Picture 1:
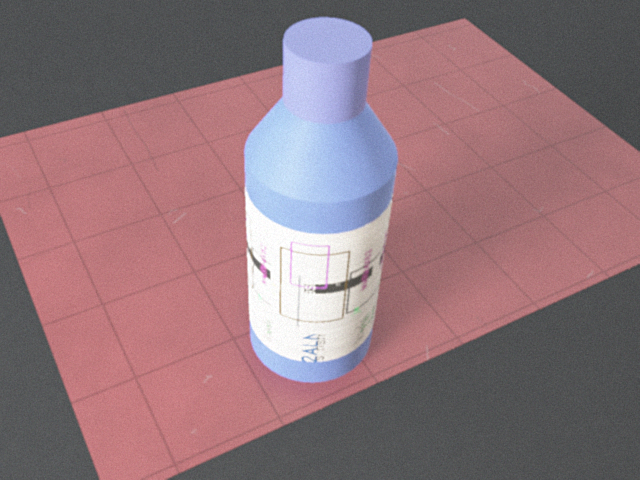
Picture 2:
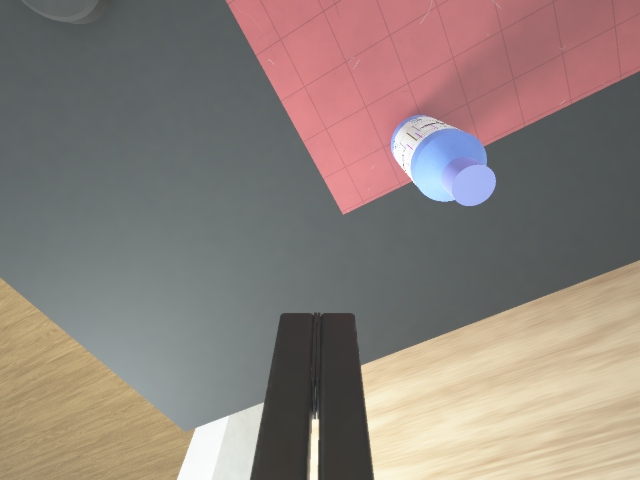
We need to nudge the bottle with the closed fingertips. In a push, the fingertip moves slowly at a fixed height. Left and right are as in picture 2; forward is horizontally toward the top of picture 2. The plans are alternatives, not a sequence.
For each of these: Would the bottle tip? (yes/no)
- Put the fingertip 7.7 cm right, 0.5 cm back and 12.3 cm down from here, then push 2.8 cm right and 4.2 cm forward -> yes
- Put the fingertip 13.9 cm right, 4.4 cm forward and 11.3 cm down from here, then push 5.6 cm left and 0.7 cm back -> yes
